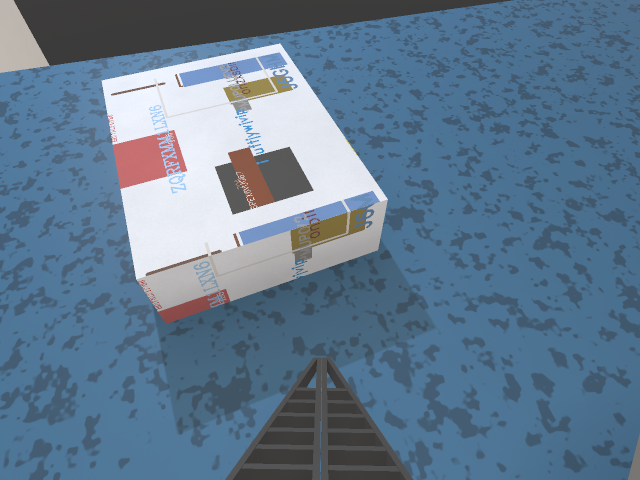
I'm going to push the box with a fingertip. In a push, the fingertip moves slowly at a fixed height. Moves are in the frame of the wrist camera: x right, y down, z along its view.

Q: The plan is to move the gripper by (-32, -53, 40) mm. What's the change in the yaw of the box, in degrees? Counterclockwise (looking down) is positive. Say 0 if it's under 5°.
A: 0

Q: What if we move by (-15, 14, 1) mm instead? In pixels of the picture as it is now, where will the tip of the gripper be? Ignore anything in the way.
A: (284, 398)

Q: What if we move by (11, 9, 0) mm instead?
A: (350, 387)

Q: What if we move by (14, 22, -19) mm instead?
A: (361, 441)

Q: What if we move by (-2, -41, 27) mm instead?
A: (316, 257)
